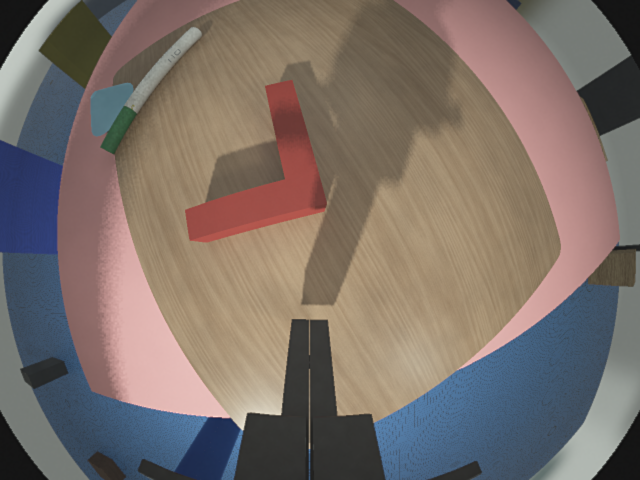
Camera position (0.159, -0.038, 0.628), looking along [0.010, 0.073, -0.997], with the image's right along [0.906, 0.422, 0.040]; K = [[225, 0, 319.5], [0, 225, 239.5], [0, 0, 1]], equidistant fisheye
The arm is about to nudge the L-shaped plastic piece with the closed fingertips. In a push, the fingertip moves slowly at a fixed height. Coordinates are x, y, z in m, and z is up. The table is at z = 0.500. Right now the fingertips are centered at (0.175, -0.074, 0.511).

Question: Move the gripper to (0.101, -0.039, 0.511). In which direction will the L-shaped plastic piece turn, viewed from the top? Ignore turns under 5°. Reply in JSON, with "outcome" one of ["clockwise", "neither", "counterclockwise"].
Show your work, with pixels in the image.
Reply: The push goes from (309, 327) to (217, 211).
In the image, it goes mostly up.
The center of mass is at (271, 171).
The push's line passes left of the center of mass.
Pushing up, left of the center of mass, turns it clockwise.
Answer: {"outcome": "clockwise"}

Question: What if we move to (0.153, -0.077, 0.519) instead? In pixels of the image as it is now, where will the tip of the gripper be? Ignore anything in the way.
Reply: (269, 318)
